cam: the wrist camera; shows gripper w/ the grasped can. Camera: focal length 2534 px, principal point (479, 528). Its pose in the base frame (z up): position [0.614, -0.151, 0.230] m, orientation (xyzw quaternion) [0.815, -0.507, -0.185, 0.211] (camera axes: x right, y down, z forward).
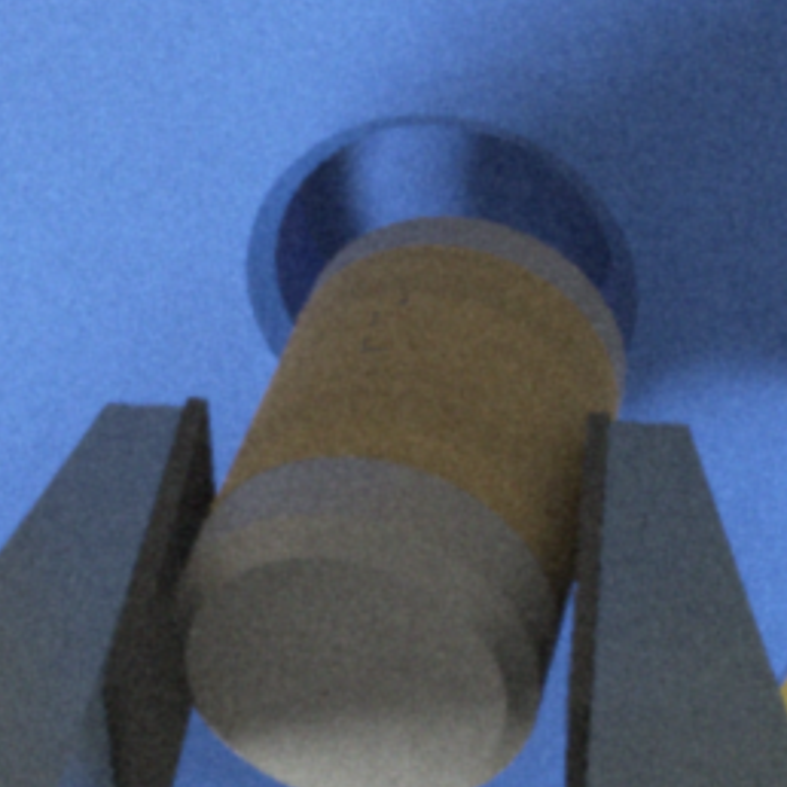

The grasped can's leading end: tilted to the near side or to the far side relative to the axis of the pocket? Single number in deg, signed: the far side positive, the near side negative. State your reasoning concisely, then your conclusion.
If it were straight, the grasped can would be seen about 35° from end-on
It's seen about 36° from end-on
Its tail end leans 36 - 35 = 1° to the far side, so its leading end points to the near side
Answer: -1
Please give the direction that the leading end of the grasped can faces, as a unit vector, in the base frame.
[0.14, -0.06, -0.99]
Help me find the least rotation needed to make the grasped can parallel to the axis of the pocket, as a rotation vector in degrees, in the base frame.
[3, 2, 0]
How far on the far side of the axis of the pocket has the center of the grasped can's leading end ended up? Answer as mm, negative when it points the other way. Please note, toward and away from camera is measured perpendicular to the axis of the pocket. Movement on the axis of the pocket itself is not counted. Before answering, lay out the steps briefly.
Leading end at (468, 344), pocket at (440, 291)
Gap along the axis ≈ 3.9 mm
Pushed straight in, it lands at (474, 318)
Its miss has a component of 17.6 px to the far side
Scale that way ≈ 10.3 px/mm
Offset = 17.6 / 10.3 = 1.7 mm
Answer: 1.7
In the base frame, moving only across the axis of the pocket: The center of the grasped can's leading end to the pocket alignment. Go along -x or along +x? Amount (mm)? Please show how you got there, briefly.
Move right ≈ -3.2 mm, along [0.20, -0.98, 0.02]
Move to the far side ≈ -1.7 mm, along [-0.97, -0.20, -0.11]
x: -3.2 × 0.2 + -1.7 × -0.97 = 1.0 mm
Answer: +x, 1.0 mm
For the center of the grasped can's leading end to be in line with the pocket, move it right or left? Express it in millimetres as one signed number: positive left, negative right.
3.2
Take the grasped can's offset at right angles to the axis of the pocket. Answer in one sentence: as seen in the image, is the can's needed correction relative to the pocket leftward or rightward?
Its needed correction is leftward.
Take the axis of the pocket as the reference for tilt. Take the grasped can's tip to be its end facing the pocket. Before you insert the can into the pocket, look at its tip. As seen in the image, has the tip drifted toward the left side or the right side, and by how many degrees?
The right side, 4 degrees
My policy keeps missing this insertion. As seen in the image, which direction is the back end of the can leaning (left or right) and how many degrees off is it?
Left, 4 degrees
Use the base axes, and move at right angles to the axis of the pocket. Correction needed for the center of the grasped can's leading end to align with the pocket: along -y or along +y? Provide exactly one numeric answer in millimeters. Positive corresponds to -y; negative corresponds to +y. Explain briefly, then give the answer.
Move right ≈ -3.2 mm, along [0.20, -0.98, 0.02]
Move to the far side ≈ -1.7 mm, along [-0.97, -0.20, -0.11]
y: -3.2 × -0.98 + -1.7 × -0.2 = 3.5 mm
Answer: -3.5
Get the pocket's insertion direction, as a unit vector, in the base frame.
[0.11, 0.00, -0.99]
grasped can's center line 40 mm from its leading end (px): (350, 670)
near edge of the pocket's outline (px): (477, 144)
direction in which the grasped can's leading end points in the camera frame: [0.20, -0.61, 0.77]
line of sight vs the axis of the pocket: 34 deg
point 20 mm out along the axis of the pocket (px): (401, 434)
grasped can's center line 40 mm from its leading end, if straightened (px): (388, 670)
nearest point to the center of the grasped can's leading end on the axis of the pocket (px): (433, 317)
